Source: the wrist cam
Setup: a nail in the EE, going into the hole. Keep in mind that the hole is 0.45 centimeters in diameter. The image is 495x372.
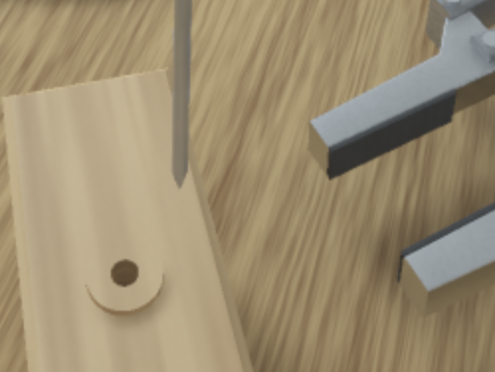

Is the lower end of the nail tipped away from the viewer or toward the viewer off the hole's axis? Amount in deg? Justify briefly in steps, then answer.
Lower end at [179, 188]
30 mm back along its center line: [182, 36]
If it were straight, that would be at [178, 59]
The difference has a component of 24.2 px away from the viewer
At about 5.51 px/mm, that's 24.2 / 5.51 = 4.4 mm
Its tail end leans asin(4.4 / 30) = 8° that way, so its lower end points toward the viewer
Answer: toward, 8 degrees

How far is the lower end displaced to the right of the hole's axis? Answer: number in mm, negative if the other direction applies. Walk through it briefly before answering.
Lower end at [179, 188], hole at [124, 272]
Gap along the axis ≈ 12.3 mm
Pushed straight in, it lands at [179, 233]
Its miss has a component of 55.8 px to the right
Scale that way ≈ 6.27 px/mm
Offset = 55.8 / 6.27 = 8.9 mm
Answer: 8.9

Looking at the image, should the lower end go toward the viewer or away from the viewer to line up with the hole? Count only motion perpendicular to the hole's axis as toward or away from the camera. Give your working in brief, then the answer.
Lower end at [179, 188], hole at [124, 272]
Gap along the axis ≈ 12.3 mm
Pushed straight in, it lands at [179, 233]
Its miss has a component of 36.7 px away from the viewer
Scale that way ≈ 5.85 px/mm
Offset = 36.7 / 5.85 = 6.3 mm
Answer: toward

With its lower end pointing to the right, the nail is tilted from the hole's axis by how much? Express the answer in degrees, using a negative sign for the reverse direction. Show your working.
Lower end at [179, 188]
30 mm back along its center line: [182, 36]
If it were straight, that would be at [178, 59]
The difference has a component of 5.1 px to the right
At about 7.11 px/mm, that's 5.1 / 7.11 = 0.7 mm
Its tail end leans asin(0.7 / 30) = 1° that way, so its lower end points to the left
Answer: -1

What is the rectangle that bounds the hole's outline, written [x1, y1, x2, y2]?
[110, 259, 139, 286]

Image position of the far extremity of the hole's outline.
[124, 259]

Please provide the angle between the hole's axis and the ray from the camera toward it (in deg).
30 degrees

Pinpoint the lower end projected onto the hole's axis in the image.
[122, 228]
